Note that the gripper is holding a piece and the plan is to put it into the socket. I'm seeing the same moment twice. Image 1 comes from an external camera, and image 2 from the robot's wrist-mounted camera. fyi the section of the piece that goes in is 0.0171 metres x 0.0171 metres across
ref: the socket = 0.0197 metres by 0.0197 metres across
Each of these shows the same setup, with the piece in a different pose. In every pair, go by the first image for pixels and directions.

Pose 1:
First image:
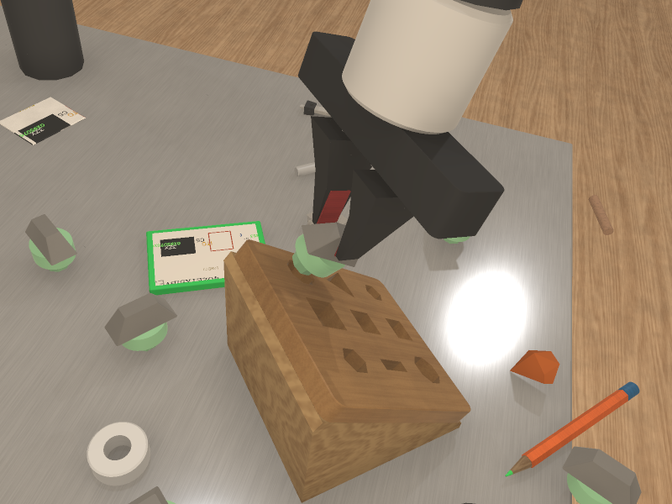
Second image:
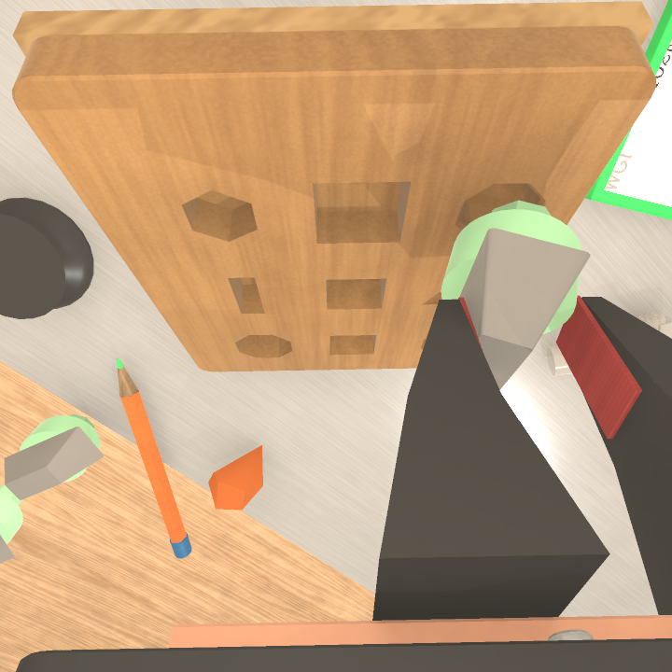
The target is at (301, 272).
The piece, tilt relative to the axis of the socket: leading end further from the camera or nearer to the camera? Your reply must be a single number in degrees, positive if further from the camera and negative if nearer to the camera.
14
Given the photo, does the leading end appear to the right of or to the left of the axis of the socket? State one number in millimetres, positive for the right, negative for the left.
-3.6

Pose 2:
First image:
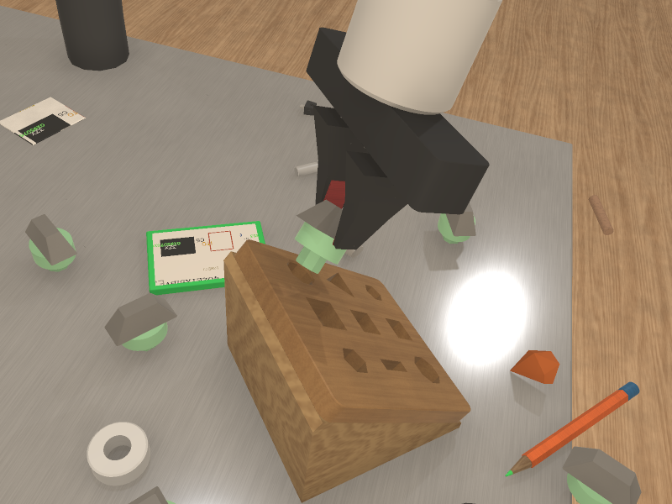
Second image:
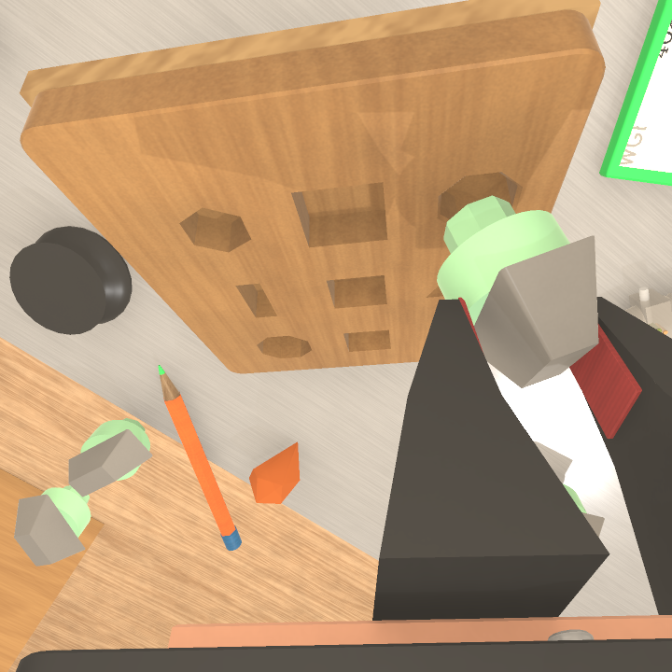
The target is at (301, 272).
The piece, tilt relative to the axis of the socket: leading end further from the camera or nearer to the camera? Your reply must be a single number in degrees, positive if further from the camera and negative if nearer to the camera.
-16

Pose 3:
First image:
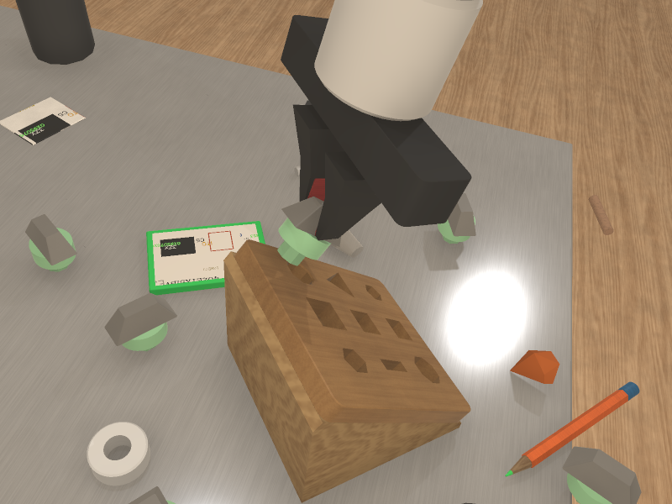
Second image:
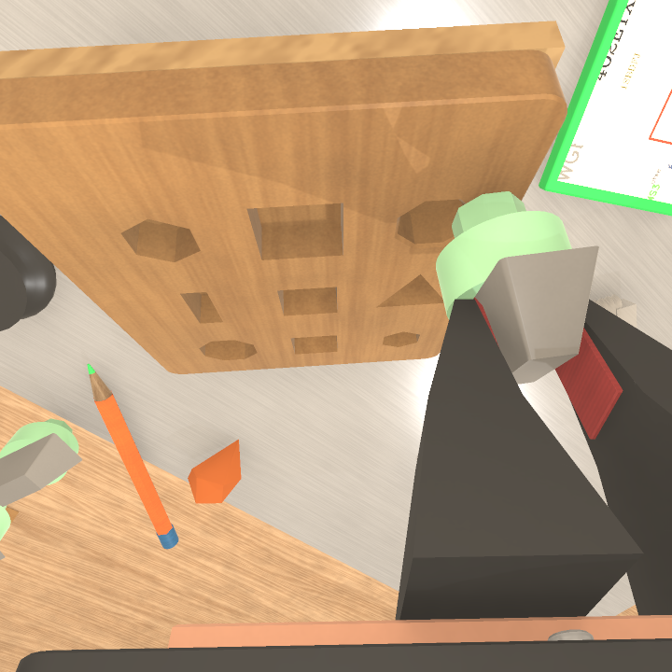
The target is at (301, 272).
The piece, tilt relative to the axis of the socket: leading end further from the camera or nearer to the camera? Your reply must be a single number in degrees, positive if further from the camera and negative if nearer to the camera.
-5
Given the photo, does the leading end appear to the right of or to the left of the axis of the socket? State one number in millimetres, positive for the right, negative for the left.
-13.2

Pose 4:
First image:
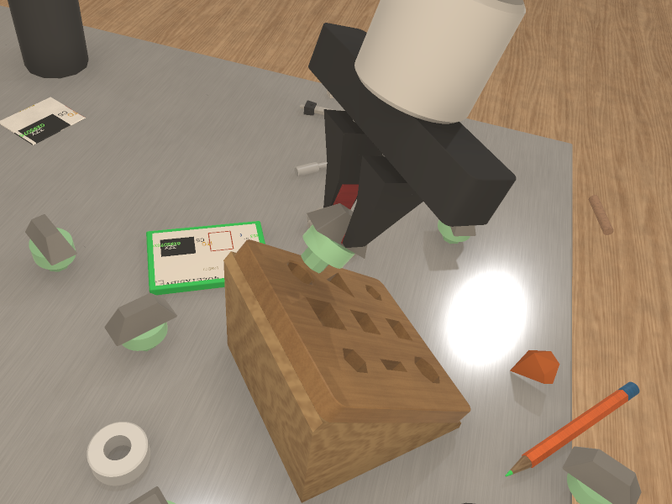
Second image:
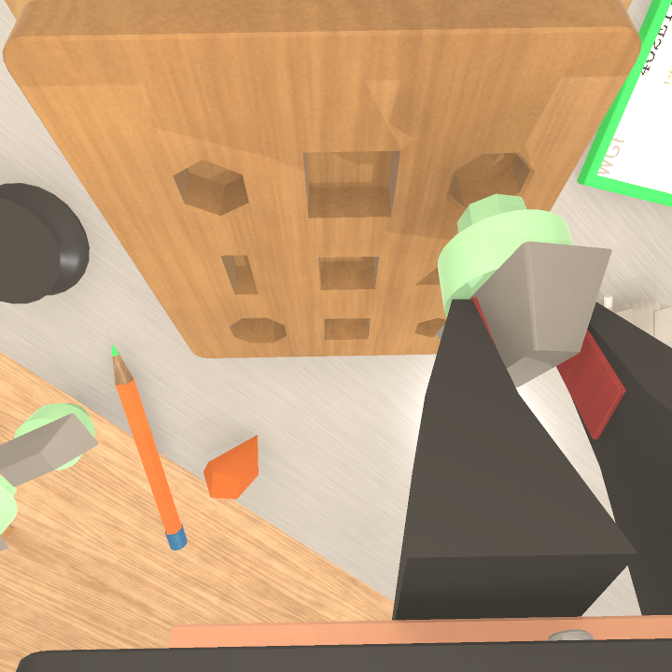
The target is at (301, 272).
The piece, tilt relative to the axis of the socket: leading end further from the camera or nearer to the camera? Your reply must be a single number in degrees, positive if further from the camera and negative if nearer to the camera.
-3
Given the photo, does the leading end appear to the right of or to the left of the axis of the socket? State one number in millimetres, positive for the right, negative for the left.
1.4
